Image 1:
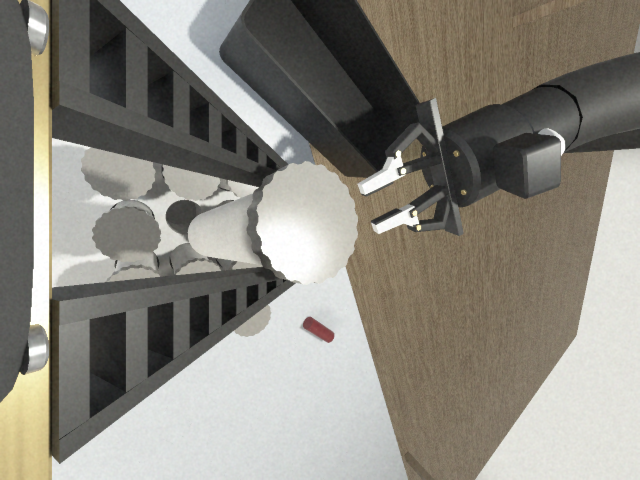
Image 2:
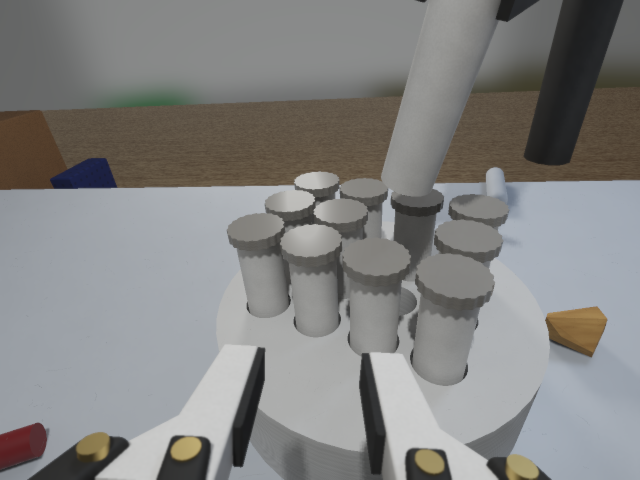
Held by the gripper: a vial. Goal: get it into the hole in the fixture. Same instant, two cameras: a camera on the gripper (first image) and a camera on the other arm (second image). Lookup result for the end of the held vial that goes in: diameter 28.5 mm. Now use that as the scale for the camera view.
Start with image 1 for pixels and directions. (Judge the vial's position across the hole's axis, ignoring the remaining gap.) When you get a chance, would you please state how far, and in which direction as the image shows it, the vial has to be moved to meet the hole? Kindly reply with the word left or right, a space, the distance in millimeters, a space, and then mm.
left 5.4 mm
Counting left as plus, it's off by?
-5.4 mm
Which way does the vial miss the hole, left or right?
right
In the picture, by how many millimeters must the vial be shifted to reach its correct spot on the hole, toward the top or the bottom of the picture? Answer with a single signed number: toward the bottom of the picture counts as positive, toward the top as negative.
+3.2 mm
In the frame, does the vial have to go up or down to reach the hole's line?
It has to go down in the frame.
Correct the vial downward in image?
Yes
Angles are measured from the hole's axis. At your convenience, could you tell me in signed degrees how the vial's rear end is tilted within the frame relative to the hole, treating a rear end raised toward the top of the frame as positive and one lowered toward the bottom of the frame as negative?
+13°
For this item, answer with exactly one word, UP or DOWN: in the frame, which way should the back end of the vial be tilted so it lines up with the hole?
DOWN
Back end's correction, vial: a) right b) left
b
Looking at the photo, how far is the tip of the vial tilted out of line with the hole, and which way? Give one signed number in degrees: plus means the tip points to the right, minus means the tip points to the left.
-5°
